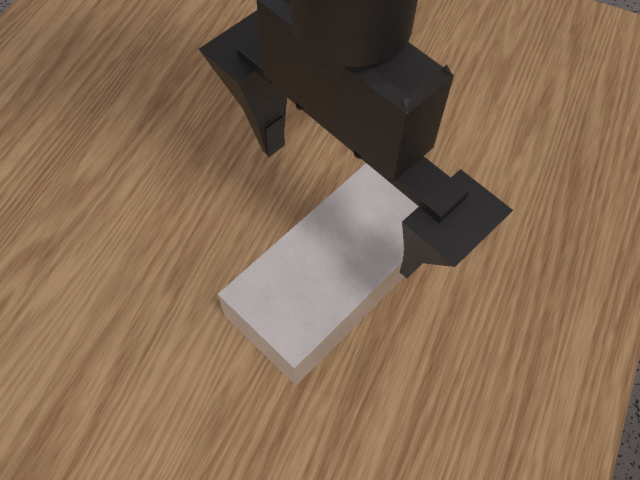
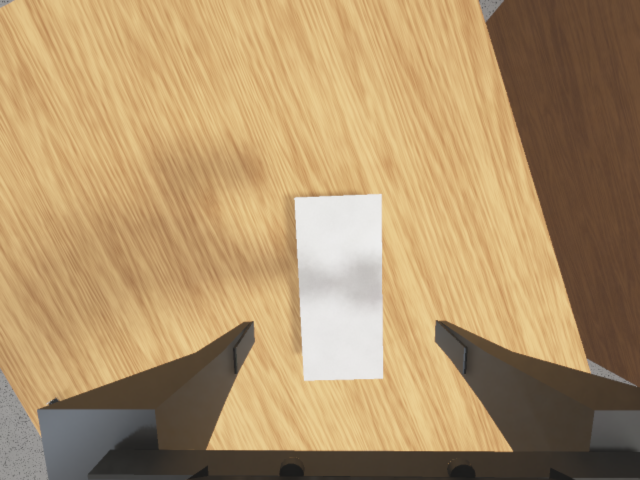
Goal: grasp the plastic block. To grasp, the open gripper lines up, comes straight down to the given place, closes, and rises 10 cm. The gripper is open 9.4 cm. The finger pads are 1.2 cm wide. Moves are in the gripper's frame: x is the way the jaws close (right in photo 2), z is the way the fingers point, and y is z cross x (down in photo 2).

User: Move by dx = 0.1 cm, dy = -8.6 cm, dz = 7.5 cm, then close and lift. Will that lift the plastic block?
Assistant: No.

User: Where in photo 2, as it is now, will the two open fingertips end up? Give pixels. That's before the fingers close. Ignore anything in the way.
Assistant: [278, 183] and [395, 181]
